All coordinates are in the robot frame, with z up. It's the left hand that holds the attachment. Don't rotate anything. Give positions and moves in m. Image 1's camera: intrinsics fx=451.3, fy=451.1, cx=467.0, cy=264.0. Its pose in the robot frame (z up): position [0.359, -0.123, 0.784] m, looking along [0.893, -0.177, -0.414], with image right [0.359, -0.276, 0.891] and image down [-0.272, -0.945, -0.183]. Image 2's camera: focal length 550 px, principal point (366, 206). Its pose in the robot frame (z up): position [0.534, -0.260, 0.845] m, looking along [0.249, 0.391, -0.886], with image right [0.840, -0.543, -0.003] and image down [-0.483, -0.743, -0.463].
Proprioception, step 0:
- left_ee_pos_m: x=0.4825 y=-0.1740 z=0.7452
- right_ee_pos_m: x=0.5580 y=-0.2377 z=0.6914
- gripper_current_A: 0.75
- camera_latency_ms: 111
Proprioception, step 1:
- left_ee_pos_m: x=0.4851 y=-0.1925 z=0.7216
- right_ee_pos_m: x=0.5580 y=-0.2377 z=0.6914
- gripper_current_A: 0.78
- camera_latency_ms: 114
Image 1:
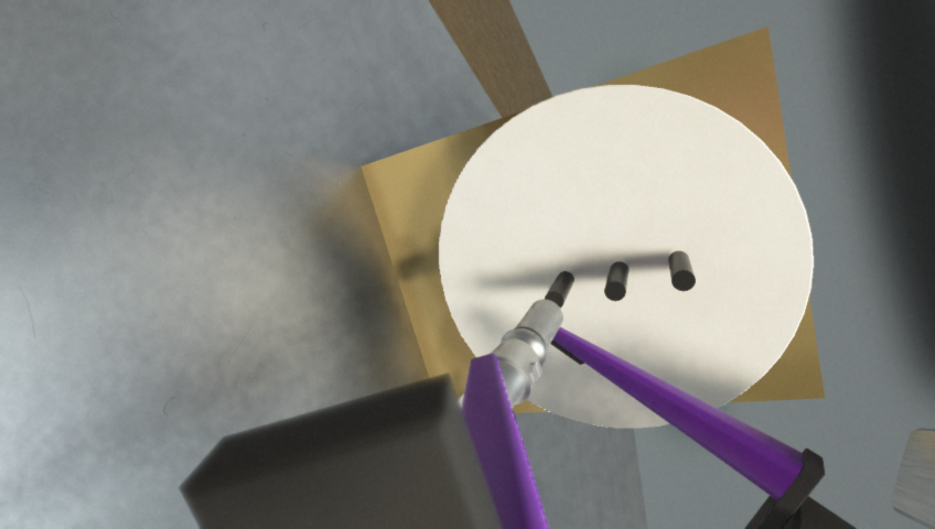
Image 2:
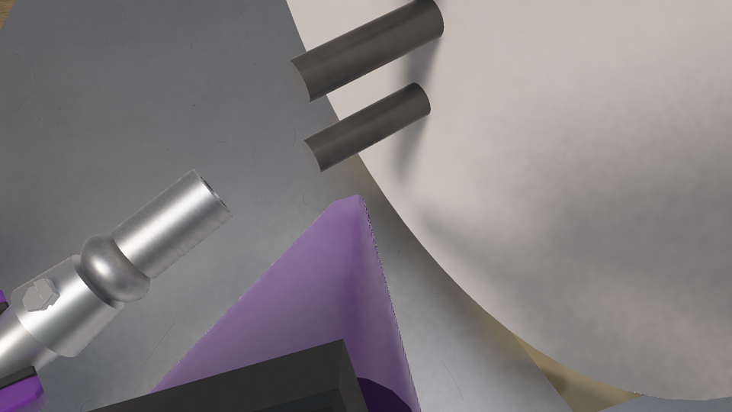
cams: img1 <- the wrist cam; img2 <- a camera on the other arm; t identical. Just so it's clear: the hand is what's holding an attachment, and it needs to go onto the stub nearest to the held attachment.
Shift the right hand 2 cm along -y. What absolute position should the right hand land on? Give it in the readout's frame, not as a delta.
x=0.5580 y=-0.2577 z=0.6914
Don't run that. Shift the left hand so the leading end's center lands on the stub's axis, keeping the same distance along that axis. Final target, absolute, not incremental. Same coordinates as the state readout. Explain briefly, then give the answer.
Now at x=0.4851 y=-0.1925 z=0.7216
Move by x=0.0000 y=-0.0027 z=-0.0023
x: 0.4851 + 0.0000 = 0.4851
y: -0.1925 - 0.0027 = -0.1952
z: 0.7216 - 0.0023 = 0.7193
=> x=0.4851 y=-0.1952 z=0.7193
